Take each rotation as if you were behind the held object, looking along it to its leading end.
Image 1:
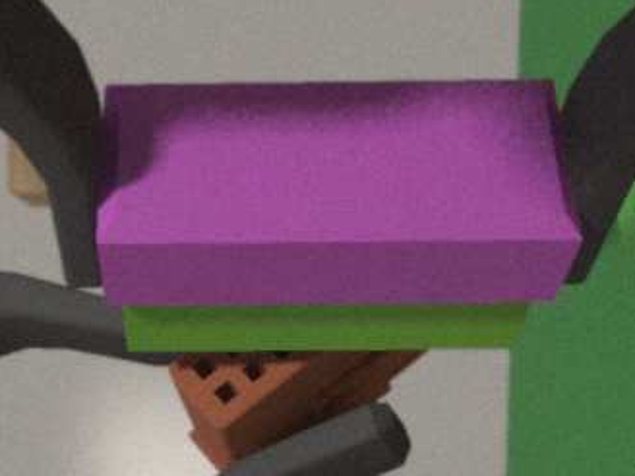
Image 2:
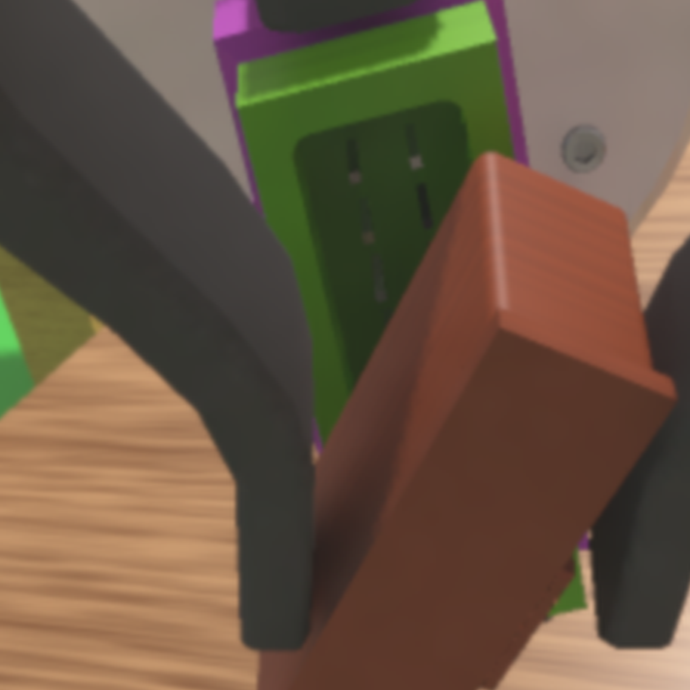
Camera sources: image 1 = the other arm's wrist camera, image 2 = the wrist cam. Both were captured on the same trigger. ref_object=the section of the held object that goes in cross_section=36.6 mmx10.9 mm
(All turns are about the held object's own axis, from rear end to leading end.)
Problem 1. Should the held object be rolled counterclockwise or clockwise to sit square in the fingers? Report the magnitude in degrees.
counterclockwise, 23.0°
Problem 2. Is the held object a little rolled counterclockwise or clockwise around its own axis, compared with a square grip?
clockwise
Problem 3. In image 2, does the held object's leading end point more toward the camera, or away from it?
away
